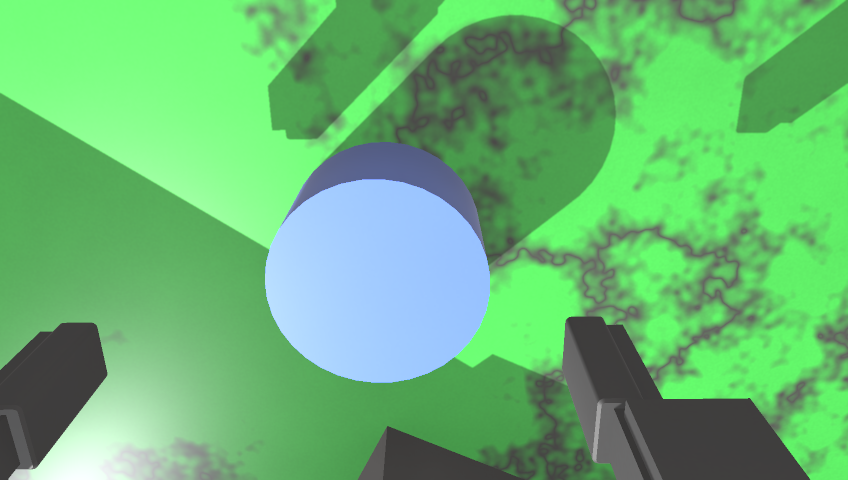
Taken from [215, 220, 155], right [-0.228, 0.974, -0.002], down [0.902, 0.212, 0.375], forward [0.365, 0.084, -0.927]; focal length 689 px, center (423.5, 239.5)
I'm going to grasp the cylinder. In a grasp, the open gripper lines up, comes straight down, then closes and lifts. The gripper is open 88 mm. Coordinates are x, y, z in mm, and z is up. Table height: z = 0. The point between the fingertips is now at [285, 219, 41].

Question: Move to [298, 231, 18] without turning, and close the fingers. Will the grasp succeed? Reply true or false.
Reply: false

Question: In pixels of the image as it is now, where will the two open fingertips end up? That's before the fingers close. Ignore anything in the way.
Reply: [197, 354] and [578, 349]

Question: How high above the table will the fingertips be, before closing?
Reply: 18 mm

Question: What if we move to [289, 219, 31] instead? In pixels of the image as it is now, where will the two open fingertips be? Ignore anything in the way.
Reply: [123, 341] and [548, 336]

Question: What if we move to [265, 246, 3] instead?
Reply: [293, 216] and [669, 211]
